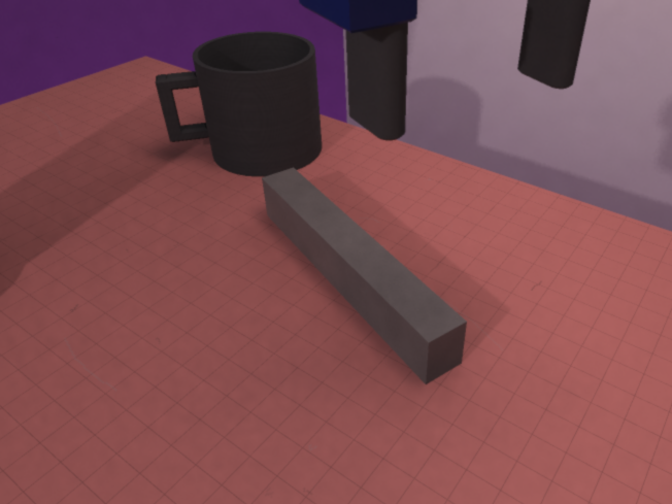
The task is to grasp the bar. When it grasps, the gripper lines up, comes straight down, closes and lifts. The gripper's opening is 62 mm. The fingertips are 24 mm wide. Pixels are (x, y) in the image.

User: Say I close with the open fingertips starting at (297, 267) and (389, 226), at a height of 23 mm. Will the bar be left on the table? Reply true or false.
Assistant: false
